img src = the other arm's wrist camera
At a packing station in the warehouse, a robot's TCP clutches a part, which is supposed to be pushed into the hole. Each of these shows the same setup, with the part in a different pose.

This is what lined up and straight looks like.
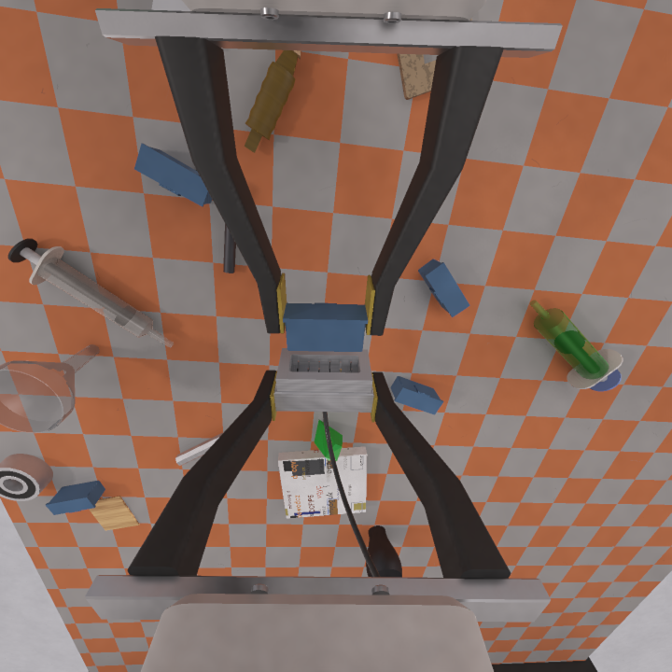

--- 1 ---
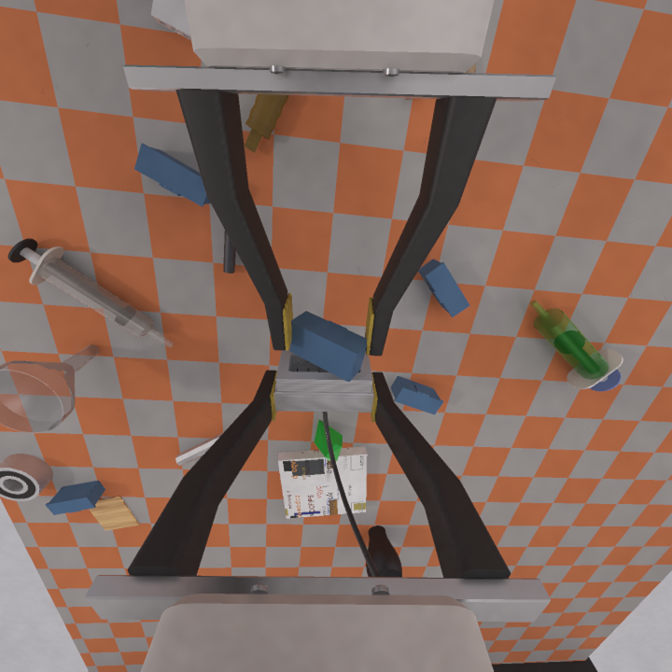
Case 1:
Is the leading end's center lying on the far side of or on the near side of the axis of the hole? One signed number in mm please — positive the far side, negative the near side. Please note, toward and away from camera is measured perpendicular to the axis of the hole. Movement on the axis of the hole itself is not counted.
0
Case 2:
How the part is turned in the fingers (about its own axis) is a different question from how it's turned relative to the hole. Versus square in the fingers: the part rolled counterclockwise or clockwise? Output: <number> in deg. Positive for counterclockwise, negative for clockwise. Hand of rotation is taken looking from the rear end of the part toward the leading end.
-28
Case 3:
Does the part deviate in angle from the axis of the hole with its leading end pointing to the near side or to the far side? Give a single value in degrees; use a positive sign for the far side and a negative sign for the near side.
0
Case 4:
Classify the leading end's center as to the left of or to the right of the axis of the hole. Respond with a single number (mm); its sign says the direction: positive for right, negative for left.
0
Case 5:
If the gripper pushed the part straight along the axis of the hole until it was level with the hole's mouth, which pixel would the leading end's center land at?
(324, 363)
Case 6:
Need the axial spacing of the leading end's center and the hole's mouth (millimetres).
2 mm

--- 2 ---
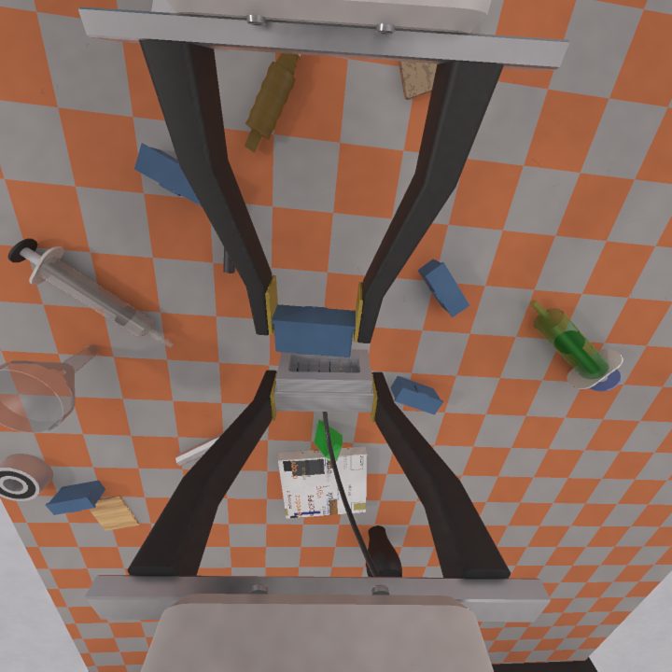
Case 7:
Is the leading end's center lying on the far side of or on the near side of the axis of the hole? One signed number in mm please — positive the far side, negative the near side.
0
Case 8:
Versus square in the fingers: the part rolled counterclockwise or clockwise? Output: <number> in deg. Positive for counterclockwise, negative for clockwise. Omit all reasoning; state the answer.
0
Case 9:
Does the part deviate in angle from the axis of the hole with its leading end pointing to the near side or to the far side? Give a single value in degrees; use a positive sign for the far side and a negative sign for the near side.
0
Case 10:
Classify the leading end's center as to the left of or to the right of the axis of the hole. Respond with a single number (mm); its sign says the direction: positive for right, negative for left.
-6
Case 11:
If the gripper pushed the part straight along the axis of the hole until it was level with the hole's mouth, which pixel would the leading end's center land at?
(314, 363)
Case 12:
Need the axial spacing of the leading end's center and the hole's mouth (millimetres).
12 mm

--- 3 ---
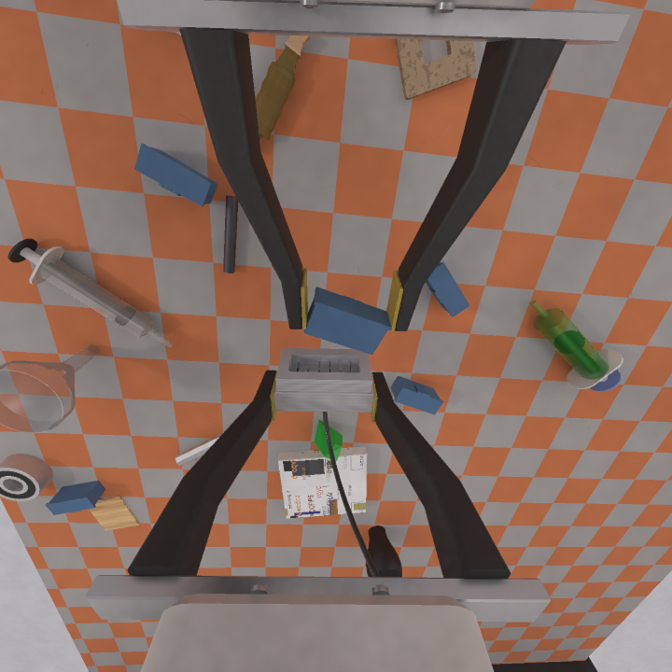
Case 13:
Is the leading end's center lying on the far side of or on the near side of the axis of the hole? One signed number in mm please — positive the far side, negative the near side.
+3
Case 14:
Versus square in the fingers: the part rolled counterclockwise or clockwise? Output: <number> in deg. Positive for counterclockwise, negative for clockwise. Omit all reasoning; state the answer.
0
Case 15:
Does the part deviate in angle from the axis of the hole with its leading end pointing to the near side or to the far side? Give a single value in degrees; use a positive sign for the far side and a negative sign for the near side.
0
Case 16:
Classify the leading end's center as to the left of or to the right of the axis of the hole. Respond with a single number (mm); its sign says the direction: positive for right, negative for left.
+7
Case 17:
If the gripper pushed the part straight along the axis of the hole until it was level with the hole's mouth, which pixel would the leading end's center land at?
(337, 360)
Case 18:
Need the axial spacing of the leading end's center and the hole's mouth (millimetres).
17 mm

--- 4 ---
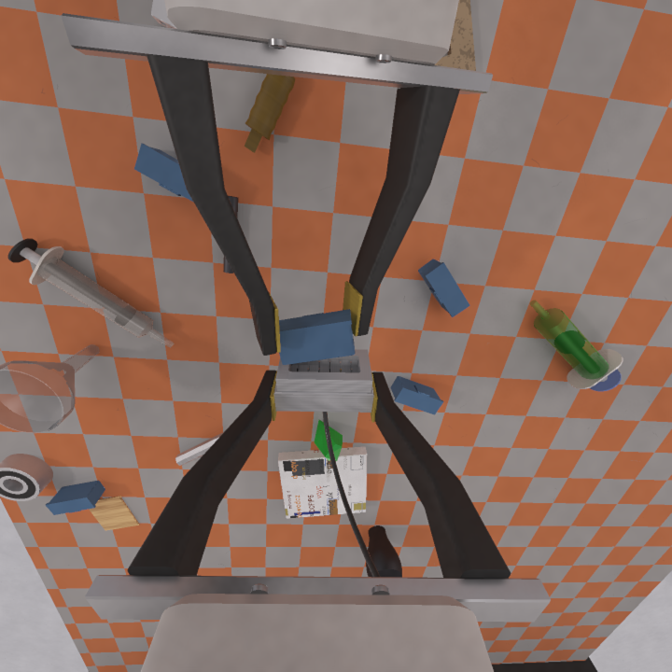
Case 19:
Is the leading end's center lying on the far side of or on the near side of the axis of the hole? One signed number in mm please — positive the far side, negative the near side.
-1
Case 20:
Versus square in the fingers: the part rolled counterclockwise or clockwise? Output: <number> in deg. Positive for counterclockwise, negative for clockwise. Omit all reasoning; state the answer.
-25
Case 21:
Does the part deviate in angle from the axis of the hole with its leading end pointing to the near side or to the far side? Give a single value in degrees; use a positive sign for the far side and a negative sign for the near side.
-9
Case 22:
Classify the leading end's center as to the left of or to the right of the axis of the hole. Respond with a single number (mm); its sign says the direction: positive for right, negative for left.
-3
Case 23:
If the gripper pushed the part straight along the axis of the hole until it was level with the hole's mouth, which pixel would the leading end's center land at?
(318, 364)
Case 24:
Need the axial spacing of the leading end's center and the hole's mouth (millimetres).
8 mm

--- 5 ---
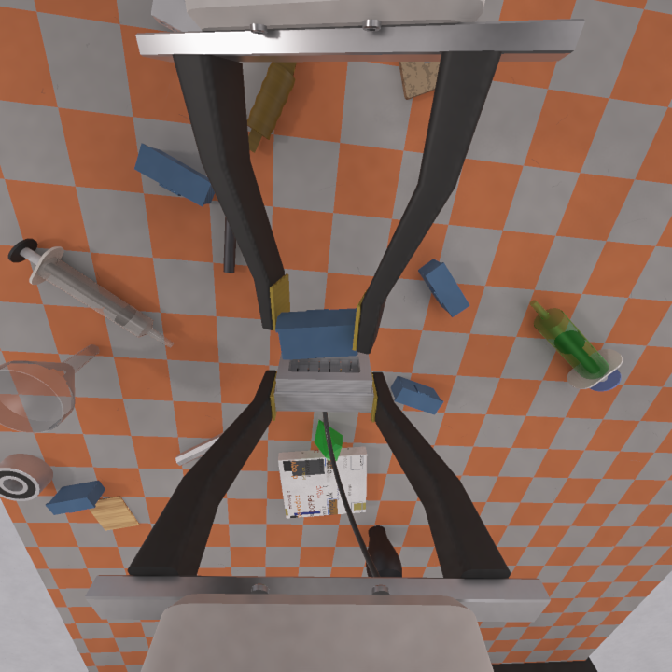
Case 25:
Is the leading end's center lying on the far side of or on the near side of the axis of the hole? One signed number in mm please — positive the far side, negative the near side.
-2
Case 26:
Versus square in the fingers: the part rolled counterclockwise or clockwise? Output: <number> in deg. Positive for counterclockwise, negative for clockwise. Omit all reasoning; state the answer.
+23
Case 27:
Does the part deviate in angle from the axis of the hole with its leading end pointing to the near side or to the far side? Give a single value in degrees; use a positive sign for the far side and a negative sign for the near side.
+1
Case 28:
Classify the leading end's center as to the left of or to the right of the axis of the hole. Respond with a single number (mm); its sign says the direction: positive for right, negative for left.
-3
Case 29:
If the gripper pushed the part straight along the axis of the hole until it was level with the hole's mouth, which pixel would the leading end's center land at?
(319, 365)
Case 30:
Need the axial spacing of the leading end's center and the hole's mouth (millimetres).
11 mm

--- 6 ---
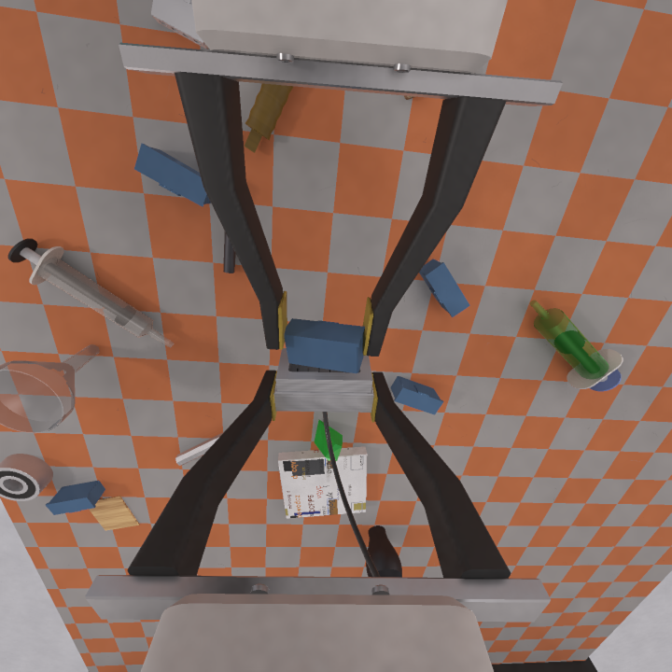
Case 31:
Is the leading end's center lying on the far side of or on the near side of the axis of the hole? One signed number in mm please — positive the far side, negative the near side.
-2
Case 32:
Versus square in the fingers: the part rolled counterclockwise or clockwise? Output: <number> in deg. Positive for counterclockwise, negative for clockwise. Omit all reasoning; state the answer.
-16
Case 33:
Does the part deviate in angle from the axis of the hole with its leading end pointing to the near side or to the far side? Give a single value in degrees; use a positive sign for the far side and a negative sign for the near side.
0
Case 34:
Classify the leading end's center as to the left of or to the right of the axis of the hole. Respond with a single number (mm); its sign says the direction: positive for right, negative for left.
+1
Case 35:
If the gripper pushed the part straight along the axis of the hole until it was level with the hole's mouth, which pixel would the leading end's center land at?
(325, 365)
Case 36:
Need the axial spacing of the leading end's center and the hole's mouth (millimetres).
4 mm
